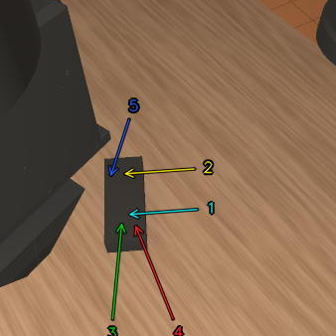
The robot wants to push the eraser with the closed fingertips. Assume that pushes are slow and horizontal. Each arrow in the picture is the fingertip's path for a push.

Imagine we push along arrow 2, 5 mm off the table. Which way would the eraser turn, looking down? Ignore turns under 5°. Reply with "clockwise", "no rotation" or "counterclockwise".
counterclockwise
